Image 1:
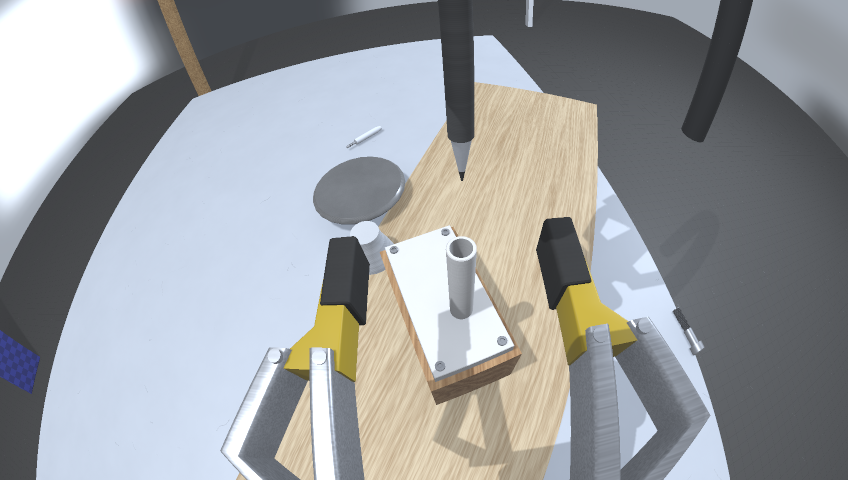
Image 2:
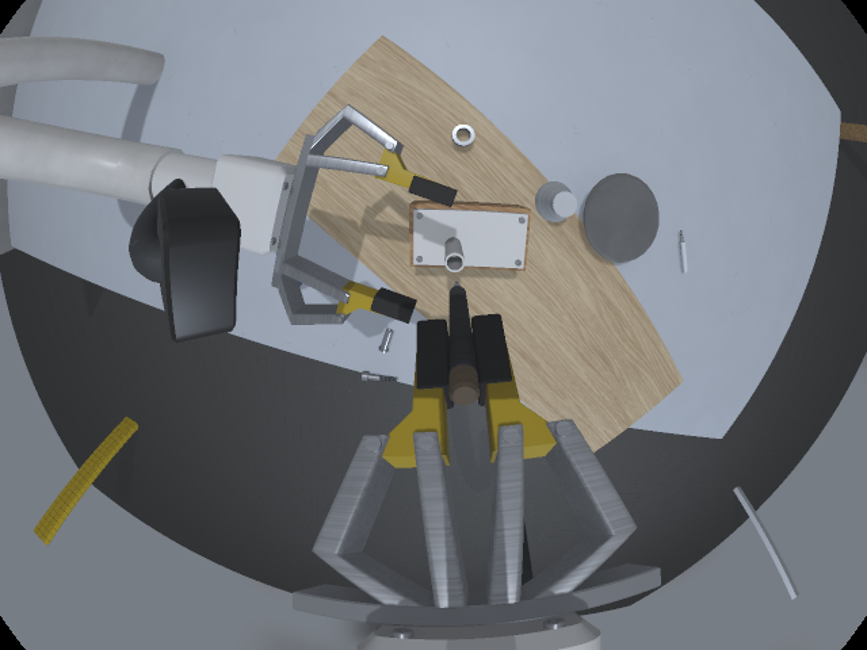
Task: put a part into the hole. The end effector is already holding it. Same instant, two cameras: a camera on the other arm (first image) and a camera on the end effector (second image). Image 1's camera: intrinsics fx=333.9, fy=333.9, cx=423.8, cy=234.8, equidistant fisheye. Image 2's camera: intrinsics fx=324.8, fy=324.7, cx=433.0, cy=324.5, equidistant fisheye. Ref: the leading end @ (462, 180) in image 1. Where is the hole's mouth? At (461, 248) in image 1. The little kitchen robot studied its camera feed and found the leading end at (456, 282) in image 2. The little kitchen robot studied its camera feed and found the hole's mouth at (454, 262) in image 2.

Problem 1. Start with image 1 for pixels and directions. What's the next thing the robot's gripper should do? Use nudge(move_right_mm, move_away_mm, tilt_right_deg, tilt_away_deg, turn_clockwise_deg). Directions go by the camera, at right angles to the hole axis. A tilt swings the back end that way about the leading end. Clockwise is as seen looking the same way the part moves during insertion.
nudge(-0.7, -0.5, 0, 0, 0)

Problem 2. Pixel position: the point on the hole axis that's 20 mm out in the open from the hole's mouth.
(460, 218)

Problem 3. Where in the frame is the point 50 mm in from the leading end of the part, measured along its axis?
(457, 44)

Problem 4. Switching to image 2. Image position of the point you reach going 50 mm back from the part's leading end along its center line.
(459, 318)

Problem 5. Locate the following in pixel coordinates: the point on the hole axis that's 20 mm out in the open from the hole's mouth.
(455, 270)

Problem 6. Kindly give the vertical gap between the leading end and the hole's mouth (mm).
40.3 mm

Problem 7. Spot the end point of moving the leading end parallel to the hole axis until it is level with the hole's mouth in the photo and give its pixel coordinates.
(455, 264)

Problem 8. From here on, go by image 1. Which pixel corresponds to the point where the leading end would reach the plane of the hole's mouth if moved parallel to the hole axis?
(462, 247)

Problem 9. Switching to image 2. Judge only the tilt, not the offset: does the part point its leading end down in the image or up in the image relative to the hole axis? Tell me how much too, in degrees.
0°
